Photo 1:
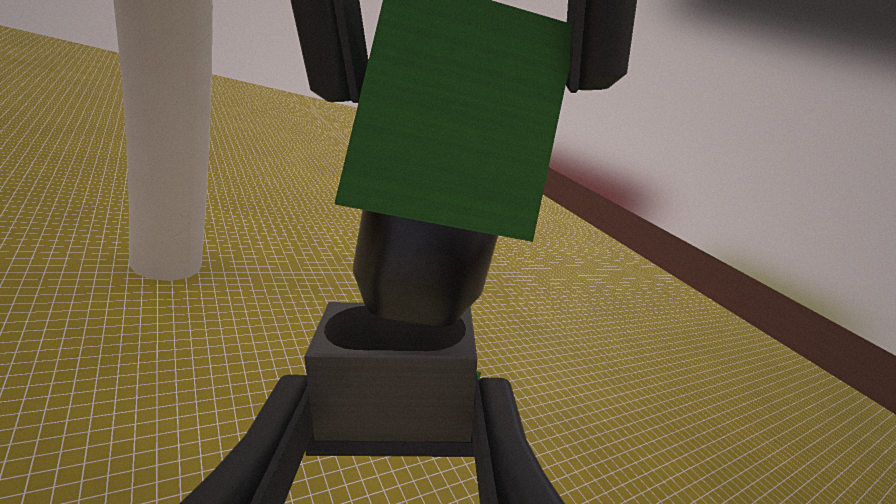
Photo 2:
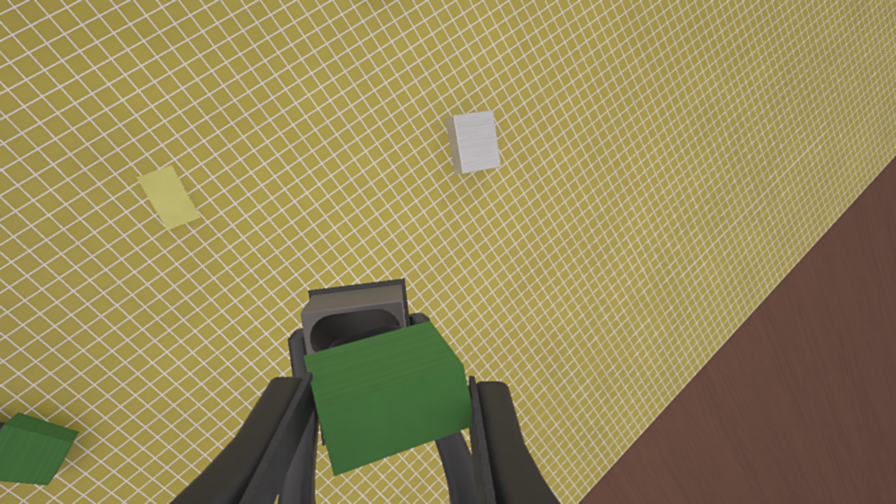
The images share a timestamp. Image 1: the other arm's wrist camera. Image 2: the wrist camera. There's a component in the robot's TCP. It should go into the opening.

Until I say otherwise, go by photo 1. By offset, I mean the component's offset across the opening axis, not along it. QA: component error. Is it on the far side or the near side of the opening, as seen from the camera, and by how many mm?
Near side, 2.0 mm
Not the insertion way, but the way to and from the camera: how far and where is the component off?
2.0 mm too close to the camera
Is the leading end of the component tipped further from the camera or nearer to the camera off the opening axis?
Nearer
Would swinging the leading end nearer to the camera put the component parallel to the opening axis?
No
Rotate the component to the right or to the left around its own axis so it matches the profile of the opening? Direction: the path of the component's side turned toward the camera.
Left
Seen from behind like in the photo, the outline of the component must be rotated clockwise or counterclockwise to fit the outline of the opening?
clockwise
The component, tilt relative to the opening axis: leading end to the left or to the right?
Left
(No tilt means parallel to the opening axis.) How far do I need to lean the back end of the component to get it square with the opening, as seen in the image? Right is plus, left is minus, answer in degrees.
-11.3°
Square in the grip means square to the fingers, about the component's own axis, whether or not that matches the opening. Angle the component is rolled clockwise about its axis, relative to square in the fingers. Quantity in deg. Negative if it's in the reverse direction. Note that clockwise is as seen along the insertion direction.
-13.8
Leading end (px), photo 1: (411, 311)
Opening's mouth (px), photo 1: (395, 326)
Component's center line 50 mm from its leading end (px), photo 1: (477, 16)
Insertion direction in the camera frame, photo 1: [-0.04, 0.91, 0.41]
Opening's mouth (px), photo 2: (356, 335)
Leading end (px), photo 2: (366, 345)
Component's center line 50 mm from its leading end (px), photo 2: (400, 415)
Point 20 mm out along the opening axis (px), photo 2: (349, 362)
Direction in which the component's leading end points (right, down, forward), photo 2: [-0.30, -0.05, 0.95]
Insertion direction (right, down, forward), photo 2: [-0.13, -0.16, 0.98]
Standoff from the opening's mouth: 4.7 mm
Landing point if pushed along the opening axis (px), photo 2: (367, 339)
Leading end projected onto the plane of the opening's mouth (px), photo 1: (411, 332)
